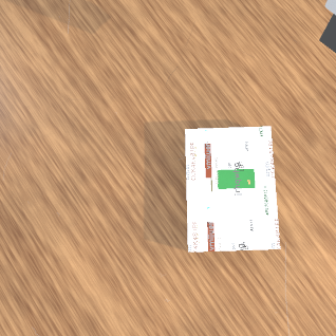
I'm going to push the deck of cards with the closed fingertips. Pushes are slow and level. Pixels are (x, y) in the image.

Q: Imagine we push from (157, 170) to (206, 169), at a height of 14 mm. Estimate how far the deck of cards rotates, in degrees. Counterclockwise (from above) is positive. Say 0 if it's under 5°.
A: -18
